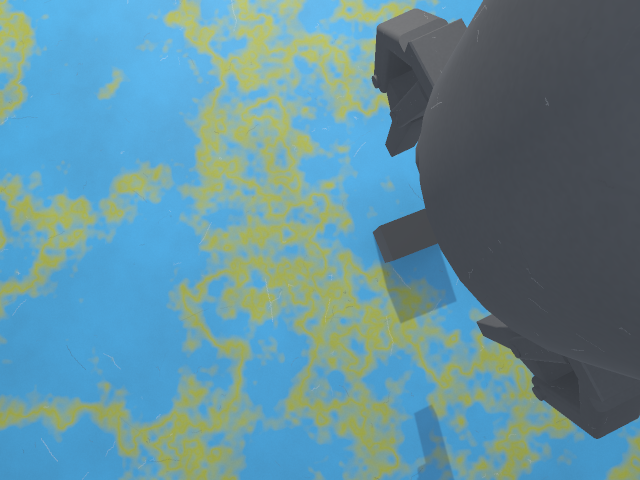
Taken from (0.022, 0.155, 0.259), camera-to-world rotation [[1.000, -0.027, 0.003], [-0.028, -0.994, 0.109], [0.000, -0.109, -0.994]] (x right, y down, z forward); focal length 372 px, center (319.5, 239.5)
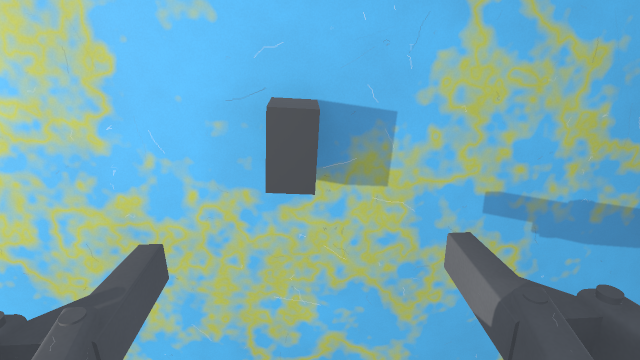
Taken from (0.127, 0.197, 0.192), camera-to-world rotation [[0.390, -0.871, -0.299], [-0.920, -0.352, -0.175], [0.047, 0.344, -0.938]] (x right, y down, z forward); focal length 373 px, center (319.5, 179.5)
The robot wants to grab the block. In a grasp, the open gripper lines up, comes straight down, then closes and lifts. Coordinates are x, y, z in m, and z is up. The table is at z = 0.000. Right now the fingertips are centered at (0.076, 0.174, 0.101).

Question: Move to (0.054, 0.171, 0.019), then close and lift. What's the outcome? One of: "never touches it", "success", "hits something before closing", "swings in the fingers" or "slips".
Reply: never touches it

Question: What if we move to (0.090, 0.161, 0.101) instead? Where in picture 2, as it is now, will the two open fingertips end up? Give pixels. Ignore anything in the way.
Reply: (227, 233) and (510, 222)

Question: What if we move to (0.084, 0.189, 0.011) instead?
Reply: (203, 136) and (362, 131)

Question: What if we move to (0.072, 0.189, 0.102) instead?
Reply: (105, 256) and (391, 245)

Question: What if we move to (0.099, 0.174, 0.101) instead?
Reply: (191, 187) and (489, 177)

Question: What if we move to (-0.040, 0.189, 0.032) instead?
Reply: (125, 354) and (271, 347)

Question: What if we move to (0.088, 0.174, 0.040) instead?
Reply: (223, 158) and (407, 153)
